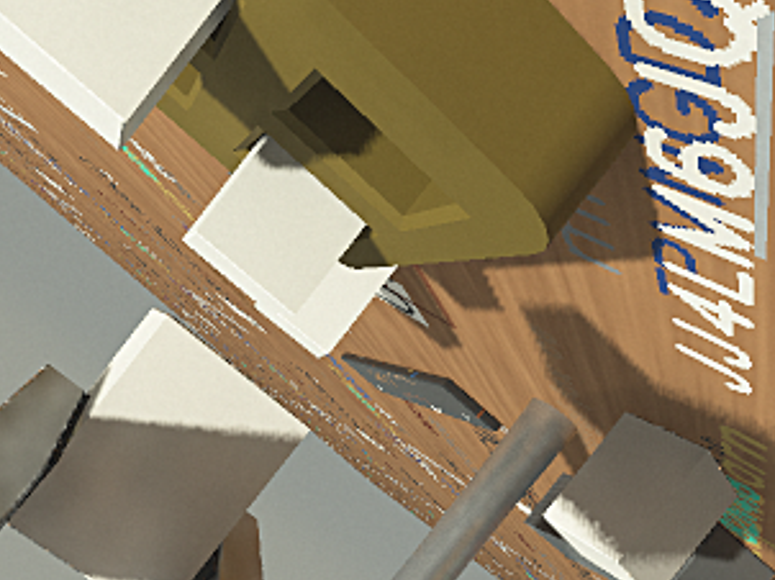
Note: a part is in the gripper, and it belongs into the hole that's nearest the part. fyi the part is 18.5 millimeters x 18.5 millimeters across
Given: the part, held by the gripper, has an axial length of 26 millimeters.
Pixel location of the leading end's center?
[227, 363]
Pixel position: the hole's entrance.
[363, 161]
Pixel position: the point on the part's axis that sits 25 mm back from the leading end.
[87, 542]
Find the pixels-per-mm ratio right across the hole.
8.6
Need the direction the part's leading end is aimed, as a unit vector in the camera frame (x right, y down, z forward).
[0.62, -0.79, -0.02]
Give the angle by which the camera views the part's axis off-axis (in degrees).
88°
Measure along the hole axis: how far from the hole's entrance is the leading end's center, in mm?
29 mm
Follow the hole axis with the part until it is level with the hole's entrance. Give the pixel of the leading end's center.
[390, 155]
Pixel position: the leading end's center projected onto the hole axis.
[212, 354]
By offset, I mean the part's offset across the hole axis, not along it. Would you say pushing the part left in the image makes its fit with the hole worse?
No
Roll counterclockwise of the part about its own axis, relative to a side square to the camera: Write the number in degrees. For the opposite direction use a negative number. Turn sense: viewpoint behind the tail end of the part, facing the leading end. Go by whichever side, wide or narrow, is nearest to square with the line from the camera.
-11
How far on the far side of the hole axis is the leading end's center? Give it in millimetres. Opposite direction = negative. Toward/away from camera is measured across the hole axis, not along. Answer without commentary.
-8
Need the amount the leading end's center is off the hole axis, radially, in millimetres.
8 mm
